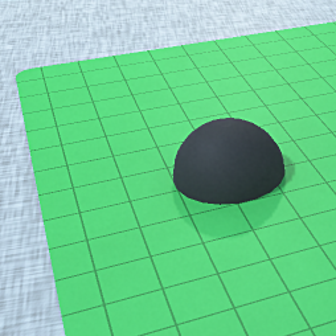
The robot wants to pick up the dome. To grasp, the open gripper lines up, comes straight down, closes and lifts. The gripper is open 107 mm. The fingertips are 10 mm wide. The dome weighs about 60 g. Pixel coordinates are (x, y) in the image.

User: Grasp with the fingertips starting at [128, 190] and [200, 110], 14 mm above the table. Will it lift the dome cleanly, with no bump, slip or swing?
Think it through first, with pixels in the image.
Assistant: Way in: clear.
Between the pads: nothing. They close 3 mm to the side of it.
Answer: No
